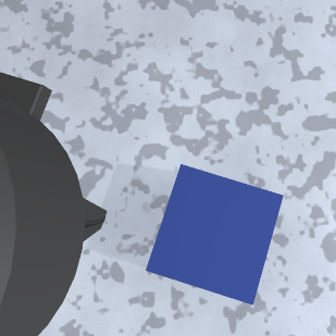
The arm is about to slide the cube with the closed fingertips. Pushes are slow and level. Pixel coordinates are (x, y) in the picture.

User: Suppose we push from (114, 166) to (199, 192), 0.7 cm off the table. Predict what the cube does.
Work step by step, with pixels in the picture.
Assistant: In the picture, it goes mostly right.
The center of mass is at (217, 228).
The push's line passes above the center of mass.
Pushing right, above the center of mass, turns it clockwise.
Answer: It slides, and turns clockwise by about 5° (seen from above).
